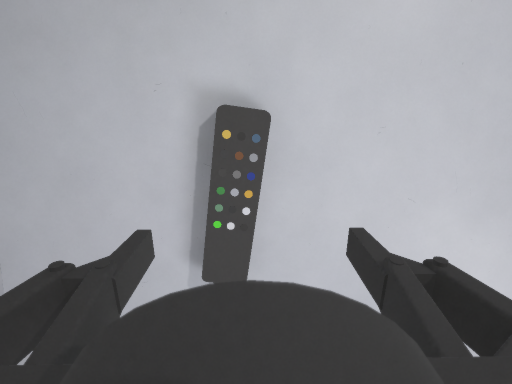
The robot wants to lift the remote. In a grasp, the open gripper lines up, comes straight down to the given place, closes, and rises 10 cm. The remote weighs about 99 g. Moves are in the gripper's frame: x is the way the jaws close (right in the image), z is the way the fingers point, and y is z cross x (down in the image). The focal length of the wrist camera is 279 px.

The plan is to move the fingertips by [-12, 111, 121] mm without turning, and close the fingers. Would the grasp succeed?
No.

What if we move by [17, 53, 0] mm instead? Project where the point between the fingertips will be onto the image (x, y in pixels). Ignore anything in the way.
[284, 332]

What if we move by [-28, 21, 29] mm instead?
[203, 250]
